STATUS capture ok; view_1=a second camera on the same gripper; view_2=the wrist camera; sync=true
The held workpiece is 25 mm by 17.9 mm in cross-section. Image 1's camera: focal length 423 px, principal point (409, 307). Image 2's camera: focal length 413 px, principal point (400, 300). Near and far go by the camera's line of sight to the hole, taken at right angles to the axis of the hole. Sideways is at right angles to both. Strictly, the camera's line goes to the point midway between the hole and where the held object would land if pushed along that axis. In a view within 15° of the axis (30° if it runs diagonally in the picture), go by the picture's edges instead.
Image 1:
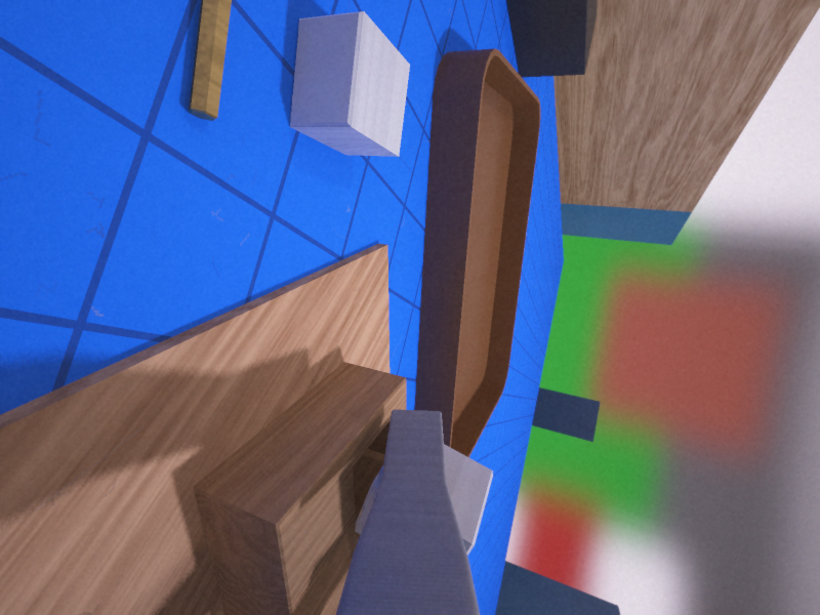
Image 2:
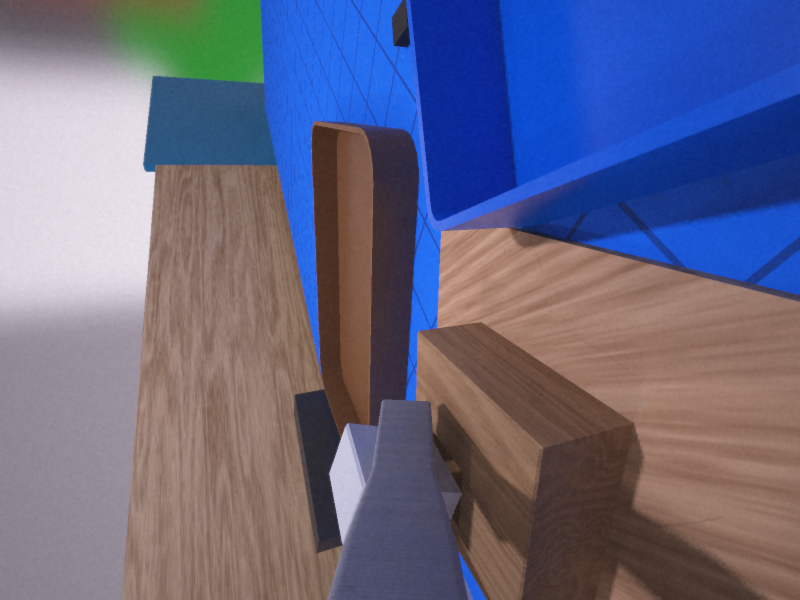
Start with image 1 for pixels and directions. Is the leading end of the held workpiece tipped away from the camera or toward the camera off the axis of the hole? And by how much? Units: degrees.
Toward, 16°

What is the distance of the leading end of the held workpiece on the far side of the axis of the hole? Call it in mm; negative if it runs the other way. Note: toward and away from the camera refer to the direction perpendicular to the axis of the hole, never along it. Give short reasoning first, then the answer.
Image 1: leading end at (381, 473), hole at (378, 462)
Image 2: leading end at (434, 485), hole at (439, 468)
Let g be the gap along the axis, d the offset away from image 1's camera, and s the offset downward in image 1
s ≈ 2.5 mm
In image 1 it looks 1.9 mm out along the axis: 0.93 g + 0.37 d = 1.9
In image 2 it looks 4.0 mm across the axis (down is positive): -1.0 d + 0.02 s = 4.0
Solving: g = 3.6 mm, d = -4.0 mm
So: -4.0

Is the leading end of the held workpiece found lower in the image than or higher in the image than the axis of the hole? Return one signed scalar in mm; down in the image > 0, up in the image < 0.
2.5

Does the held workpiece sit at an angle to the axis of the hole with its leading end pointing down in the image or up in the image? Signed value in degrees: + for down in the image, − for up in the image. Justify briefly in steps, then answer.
Leading end at (381, 473)
20 mm back along its center line: (447, 511)
If it were straight, that would be at (450, 498)
The difference has a component of 14.1 px down in the image
At about 4.15 px/mm, that's 14.1 / 4.15 = 3.4 mm
Its rear end leans asin(3.4 / 20) = 10° that way, so its leading end points up in the image
So: -10
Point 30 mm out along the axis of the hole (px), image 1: (479, 497)
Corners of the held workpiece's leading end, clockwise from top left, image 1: (406, 427), (390, 465), (354, 525), (371, 484)
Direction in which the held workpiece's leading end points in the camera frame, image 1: [-0.88, -0.43, 0.19]
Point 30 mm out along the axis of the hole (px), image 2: (340, 495)
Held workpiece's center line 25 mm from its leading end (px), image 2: (352, 480)
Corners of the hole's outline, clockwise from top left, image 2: (422, 416), (462, 472), (458, 528), (421, 466)
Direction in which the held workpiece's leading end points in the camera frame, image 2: [0.90, 0.22, 0.37]
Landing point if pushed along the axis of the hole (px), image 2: (446, 482)
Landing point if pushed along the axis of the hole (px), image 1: (370, 469)
